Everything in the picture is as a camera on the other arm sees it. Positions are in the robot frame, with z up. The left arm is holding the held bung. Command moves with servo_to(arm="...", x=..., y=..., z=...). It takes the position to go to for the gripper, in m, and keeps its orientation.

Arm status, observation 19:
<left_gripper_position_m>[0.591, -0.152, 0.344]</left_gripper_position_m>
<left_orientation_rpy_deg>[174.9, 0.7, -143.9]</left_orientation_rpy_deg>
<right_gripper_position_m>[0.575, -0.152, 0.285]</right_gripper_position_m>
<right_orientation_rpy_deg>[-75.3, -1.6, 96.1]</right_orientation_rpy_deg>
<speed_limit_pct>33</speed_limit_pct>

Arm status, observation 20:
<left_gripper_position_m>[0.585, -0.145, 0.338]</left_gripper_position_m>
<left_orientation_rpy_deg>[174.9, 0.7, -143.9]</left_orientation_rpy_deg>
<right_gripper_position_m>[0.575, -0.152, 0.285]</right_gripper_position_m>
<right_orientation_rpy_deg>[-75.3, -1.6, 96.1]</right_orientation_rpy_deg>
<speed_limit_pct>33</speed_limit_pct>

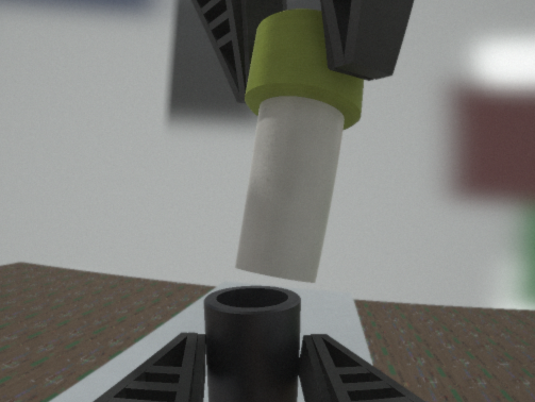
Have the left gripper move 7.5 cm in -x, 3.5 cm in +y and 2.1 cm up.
servo_to(arm="left", x=0.510, y=-0.110, z=0.359)
